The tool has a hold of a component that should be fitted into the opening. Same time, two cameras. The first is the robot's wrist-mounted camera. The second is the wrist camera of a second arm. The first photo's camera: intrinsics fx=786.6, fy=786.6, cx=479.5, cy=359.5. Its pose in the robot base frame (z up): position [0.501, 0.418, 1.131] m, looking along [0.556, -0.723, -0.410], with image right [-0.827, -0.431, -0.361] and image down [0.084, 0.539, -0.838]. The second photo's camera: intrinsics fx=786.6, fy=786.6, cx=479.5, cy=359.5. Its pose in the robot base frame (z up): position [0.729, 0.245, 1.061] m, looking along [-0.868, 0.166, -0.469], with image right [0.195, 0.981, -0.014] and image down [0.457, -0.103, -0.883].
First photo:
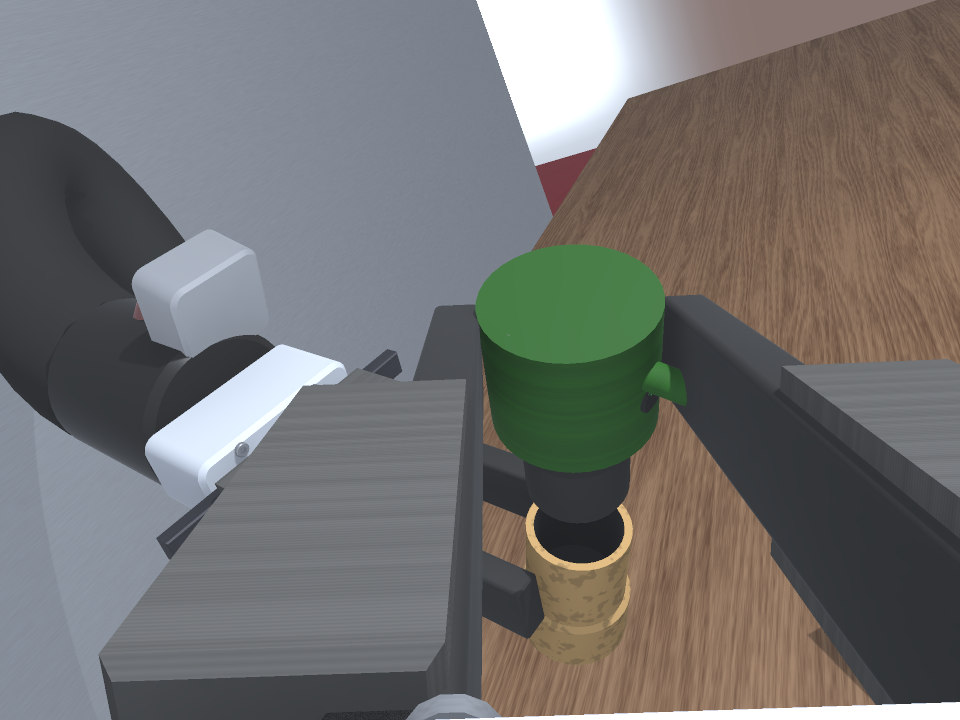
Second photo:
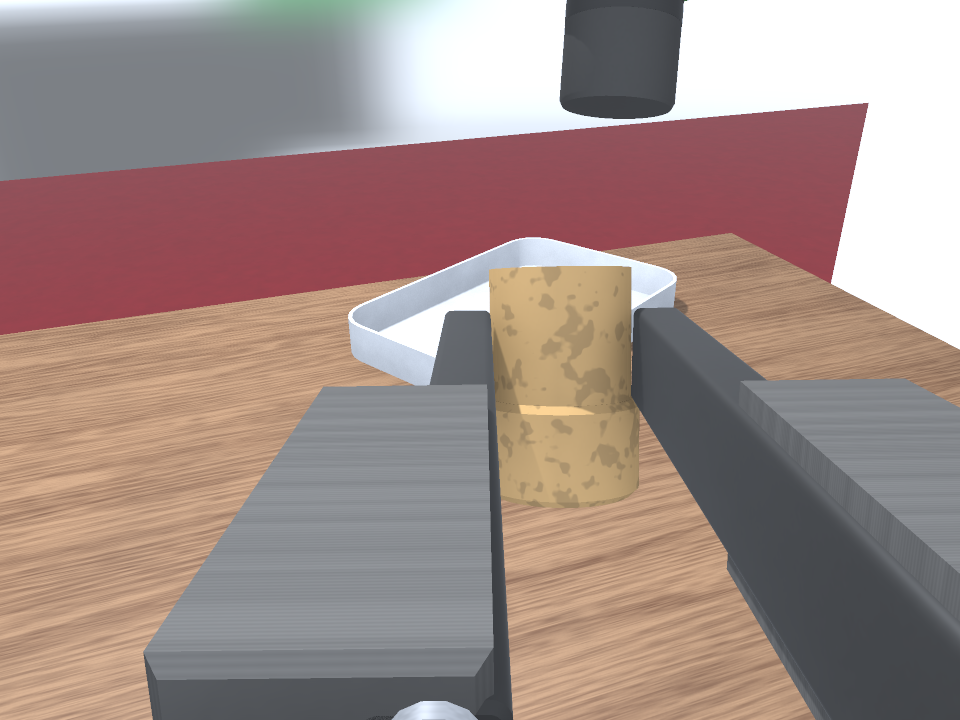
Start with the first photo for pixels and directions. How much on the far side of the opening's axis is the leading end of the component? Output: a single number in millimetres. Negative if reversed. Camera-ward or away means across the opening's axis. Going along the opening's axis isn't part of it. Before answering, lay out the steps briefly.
The first photo: tip at (577, 482), opening at (578, 525)
The second photo: tip at (616, 108), opening at (559, 268)
Let g be the gap along the axis, d the offset away from the first photo's camera, and s the offset to the right in the first photo
s ≈ -0.9 mm
In the first photo it looks 9.0 mm out along the axis: 0.61 g + 0.79 d = 9.0
In the second photo it looks 30.6 mm out along the axis: 1.0 g + 0.02 d - 0.03 s = 30.6
Solving: g = 30.8 mm, d = -12.4 mm
Answer: -12.4

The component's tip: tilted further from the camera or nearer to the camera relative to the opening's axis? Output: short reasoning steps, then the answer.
If it were straight, the component would be seen about 41° from end-on
It's seen about 38° from end-on
Its tail end leans 41 - 38 = 3° nearer to the camera, so its tip points further from the camera
Answer: Further

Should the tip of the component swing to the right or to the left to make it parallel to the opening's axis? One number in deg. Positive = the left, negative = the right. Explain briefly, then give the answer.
Tip at (577, 482)
50 mm back along its center line: (568, 301)
If it were straight, that would be at (588, 291)
The difference has a component of 18.8 px to the left
At about 5.85 px/mm, that's 18.8 / 5.85 = 3.2 mm
Its tail end leans asin(3.2 / 50) = 4° that way, so its tip points to the right
Answer: +4

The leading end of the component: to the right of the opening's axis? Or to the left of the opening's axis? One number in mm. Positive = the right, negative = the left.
-0.9
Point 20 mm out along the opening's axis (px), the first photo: (582, 472)
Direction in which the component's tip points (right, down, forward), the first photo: [0.11, 0.73, 0.68]
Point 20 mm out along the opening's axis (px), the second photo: (558, 161)
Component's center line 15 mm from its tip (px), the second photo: (622, 27)
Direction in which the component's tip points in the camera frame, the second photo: [-0.06, 0.99, 0.11]
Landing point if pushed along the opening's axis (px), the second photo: (616, 268)
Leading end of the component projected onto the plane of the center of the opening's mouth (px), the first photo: (572, 567)

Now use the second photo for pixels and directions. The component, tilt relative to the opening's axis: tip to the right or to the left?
Left
